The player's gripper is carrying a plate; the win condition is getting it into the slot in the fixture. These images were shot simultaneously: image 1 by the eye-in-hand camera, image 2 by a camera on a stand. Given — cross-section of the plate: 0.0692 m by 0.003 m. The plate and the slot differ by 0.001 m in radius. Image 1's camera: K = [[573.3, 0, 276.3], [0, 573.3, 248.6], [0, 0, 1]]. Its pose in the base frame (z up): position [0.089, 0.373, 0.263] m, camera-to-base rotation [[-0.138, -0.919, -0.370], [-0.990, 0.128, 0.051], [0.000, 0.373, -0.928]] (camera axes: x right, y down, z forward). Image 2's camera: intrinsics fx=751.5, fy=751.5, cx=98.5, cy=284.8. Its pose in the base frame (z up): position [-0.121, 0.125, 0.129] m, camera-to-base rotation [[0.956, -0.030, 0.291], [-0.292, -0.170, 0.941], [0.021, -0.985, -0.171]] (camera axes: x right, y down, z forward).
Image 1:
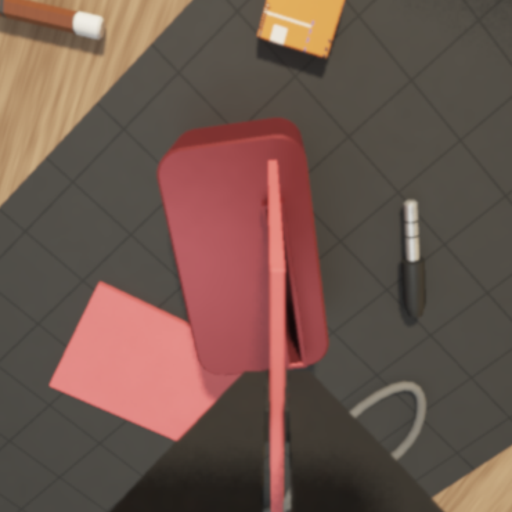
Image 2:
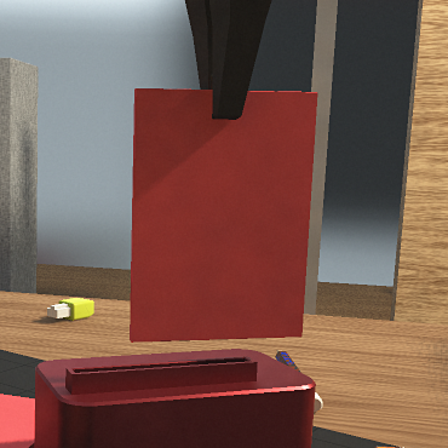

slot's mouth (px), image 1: x=285, y=291
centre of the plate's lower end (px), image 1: x=272, y=248
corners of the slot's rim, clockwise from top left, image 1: x=266, y=210, x=279, y=208, x=302, y=363, x=290, y=364
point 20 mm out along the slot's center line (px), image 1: x=286, y=314
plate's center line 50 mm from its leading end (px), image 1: x=274, y=312
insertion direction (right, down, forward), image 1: [0.00, -0.37, 0.93]
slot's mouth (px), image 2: x=163, y=364
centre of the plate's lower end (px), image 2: x=216, y=338
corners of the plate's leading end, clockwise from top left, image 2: x=129, y=340, x=298, y=335, x=302, y=337, x=131, y=342
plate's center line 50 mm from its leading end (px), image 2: x=222, y=211
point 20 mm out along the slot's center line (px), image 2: x=165, y=313
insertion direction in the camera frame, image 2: [-0.02, 0.98, 0.17]
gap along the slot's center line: 8.6 mm
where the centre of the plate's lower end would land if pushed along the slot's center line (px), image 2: x=215, y=359
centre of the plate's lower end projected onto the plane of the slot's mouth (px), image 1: x=272, y=240

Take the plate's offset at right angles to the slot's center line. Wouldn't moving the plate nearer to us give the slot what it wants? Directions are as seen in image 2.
Yes

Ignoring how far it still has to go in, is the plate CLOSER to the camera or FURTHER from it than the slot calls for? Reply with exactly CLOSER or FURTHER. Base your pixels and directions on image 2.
FURTHER

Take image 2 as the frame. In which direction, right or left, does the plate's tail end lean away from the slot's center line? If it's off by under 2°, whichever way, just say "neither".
neither

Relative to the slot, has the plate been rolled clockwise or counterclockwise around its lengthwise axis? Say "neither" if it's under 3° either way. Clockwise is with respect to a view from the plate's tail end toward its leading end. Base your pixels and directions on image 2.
clockwise

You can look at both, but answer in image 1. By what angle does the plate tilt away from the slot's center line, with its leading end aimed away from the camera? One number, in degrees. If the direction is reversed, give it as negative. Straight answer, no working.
-0.8

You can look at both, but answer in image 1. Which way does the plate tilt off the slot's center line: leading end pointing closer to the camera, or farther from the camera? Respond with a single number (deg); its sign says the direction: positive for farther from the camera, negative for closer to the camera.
-0.8
